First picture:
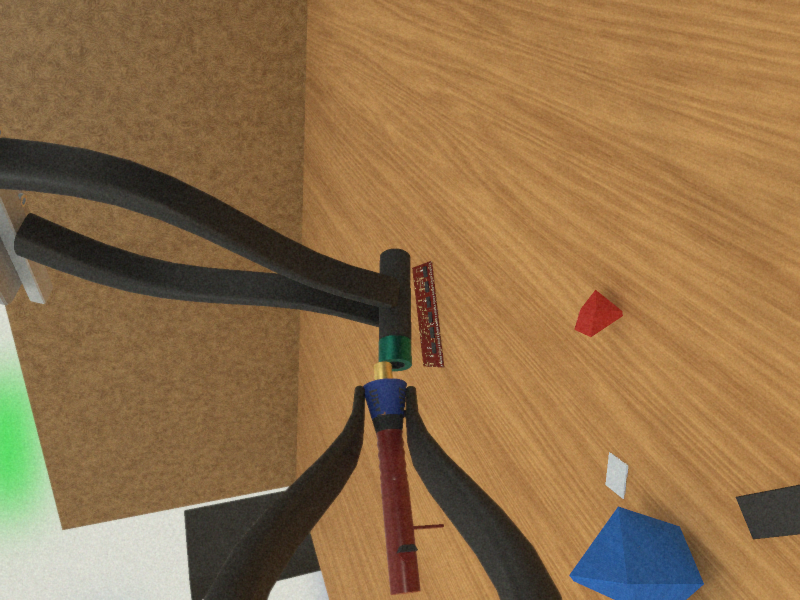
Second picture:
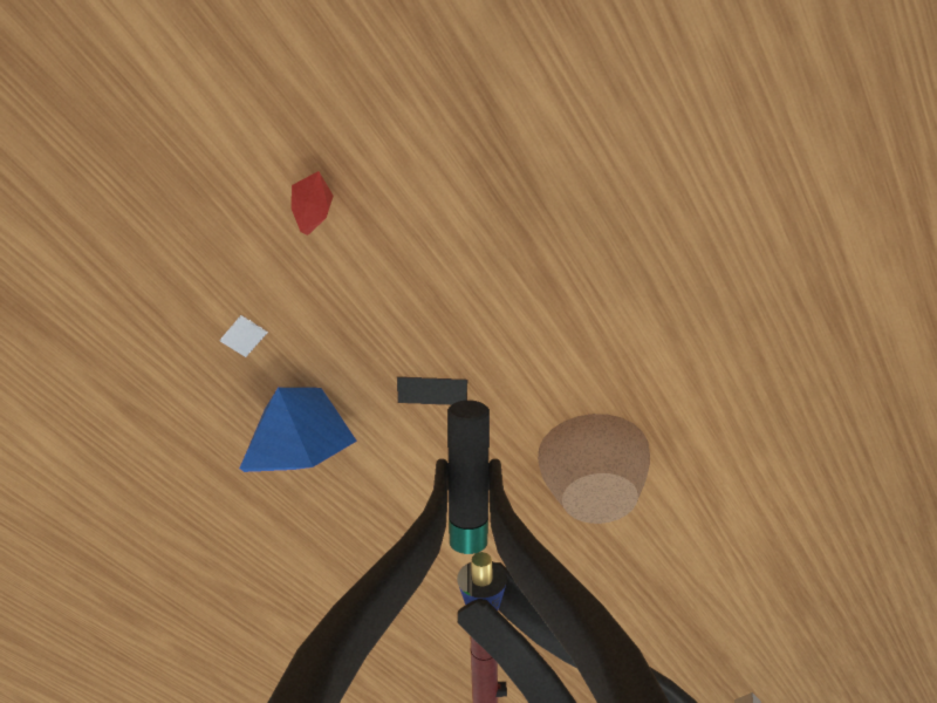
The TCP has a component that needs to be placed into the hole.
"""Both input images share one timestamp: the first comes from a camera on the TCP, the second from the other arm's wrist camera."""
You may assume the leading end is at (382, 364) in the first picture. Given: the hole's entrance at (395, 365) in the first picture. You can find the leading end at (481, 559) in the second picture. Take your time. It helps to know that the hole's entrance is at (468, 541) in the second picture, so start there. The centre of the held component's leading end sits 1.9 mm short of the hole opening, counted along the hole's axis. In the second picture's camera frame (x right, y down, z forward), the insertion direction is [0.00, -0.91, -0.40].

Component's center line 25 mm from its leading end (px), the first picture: (390, 441)
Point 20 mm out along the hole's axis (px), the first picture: (395, 424)
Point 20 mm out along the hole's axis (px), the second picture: (468, 595)
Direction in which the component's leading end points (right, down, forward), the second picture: [-0.03, -0.87, -0.49]
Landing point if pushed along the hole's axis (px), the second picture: (481, 553)
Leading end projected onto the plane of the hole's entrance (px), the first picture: (382, 359)
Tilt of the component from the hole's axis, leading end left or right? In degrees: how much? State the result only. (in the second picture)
1.6° left
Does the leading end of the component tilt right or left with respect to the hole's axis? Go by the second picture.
Left
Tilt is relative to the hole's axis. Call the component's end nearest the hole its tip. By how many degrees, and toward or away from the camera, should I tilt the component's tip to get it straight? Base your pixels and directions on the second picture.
5.7 degrees, away from the camera.
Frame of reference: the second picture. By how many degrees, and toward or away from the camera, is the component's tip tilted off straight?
5.7 degrees, toward the camera.
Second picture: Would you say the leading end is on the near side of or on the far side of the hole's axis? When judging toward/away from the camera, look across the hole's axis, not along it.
Near side
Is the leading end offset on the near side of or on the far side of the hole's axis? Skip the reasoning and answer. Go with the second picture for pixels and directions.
Near side
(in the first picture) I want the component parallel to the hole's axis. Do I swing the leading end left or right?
Right
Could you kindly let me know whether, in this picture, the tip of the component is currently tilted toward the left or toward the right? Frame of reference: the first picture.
The tip is tilted toward the left.
